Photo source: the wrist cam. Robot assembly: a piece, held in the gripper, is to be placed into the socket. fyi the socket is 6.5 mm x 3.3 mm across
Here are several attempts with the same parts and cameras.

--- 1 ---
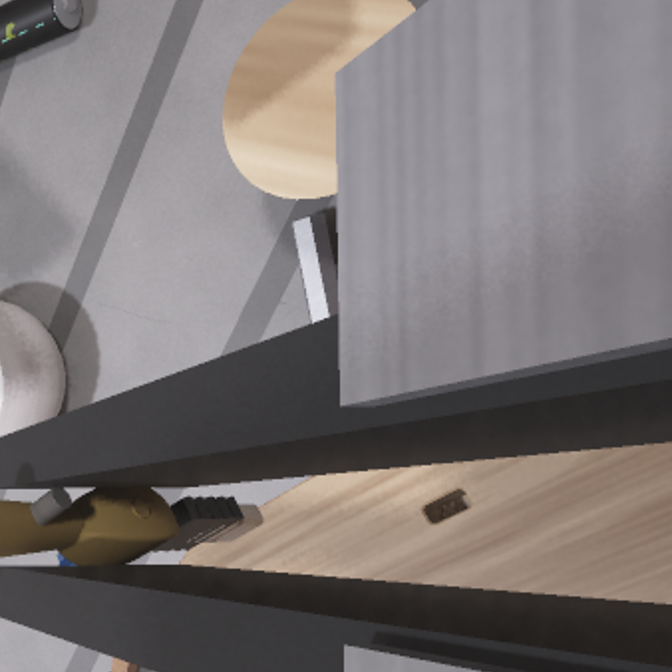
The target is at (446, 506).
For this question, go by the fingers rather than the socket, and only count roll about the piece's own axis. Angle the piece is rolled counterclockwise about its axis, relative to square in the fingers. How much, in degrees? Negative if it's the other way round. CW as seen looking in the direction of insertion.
27.3
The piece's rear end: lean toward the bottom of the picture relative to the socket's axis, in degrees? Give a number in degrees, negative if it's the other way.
0.6
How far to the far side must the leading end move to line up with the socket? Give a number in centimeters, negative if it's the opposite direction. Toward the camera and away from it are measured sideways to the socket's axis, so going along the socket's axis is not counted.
-0.40
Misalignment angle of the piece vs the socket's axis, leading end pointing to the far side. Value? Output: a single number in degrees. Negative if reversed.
-2.5
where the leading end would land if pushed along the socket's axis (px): (418, 521)

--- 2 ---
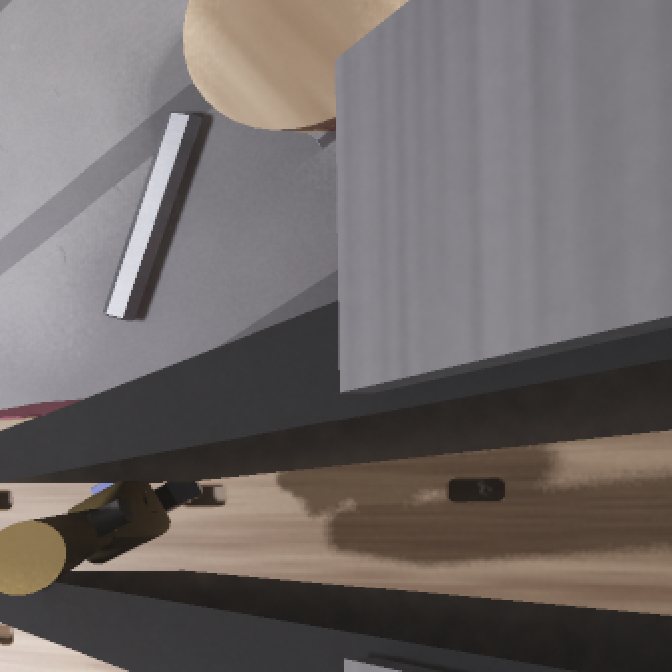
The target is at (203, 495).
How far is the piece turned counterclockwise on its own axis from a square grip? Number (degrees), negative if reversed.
26.4
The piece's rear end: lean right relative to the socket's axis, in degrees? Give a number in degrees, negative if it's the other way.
-3.5
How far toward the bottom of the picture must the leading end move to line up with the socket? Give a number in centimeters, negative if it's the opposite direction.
-0.05
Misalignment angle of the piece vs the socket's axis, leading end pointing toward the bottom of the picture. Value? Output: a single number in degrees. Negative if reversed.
-8.9
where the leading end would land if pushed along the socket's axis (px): (214, 498)

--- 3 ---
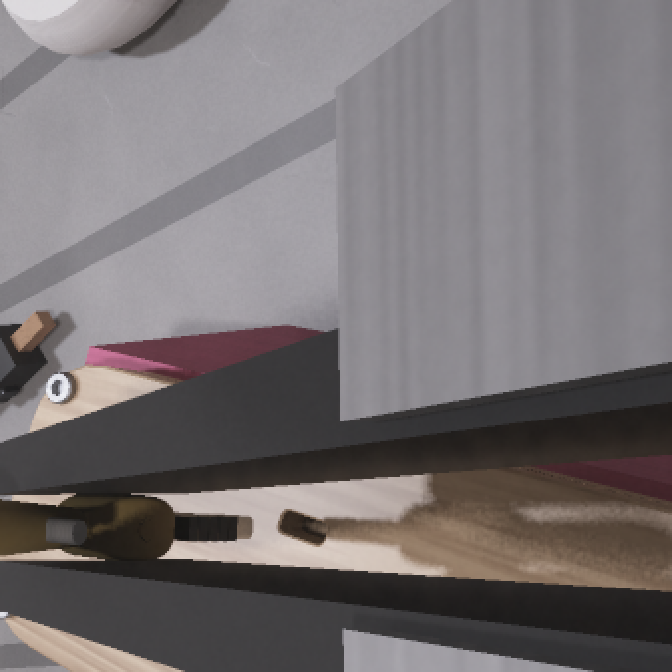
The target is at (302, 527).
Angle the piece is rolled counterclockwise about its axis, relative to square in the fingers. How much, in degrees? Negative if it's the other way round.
-4.5
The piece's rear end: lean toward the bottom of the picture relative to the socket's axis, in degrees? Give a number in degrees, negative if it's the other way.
0.0
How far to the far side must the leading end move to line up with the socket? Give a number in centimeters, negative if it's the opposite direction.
-0.22
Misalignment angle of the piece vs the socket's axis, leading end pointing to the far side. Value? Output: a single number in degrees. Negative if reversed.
0.0
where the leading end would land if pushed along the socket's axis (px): (287, 525)

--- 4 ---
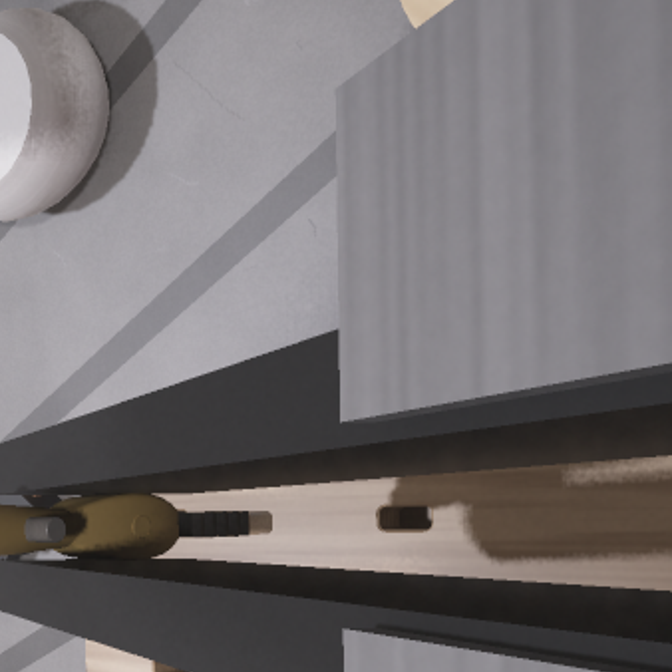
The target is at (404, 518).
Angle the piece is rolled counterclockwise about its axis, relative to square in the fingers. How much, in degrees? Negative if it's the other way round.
-0.1
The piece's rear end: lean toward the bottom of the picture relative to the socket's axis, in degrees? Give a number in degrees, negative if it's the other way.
1.1
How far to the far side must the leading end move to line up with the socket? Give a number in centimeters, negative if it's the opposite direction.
-0.96
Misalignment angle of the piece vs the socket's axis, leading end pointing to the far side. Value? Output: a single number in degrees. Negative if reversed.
-7.7
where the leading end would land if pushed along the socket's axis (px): (331, 522)

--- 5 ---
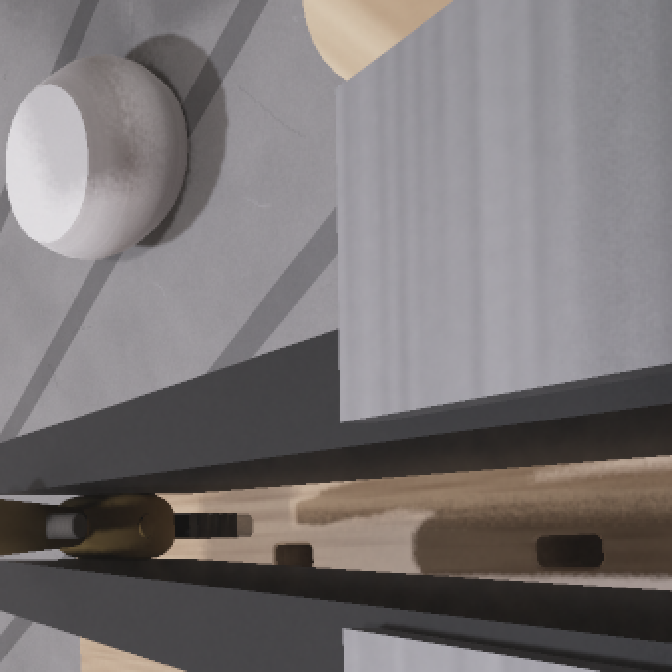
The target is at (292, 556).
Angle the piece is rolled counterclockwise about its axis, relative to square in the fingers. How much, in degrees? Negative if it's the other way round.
0.9
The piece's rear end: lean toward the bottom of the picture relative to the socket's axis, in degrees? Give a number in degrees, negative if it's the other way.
0.0
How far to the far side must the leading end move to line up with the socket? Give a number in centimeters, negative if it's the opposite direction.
-0.14
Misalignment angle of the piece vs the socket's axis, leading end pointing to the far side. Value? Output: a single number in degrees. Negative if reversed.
18.5
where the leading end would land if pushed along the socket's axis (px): (283, 525)

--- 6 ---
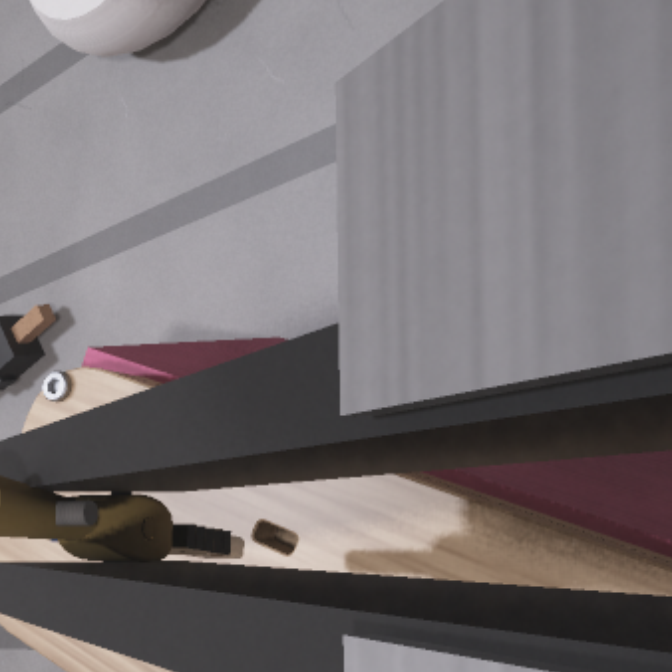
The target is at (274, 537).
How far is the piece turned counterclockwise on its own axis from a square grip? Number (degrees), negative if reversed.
-0.2
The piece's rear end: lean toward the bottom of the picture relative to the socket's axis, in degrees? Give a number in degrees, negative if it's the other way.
-4.6
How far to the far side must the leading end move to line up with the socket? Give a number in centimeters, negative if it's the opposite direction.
0.28
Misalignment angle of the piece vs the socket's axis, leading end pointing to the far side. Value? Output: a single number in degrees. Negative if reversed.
2.2
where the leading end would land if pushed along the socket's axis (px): (292, 550)
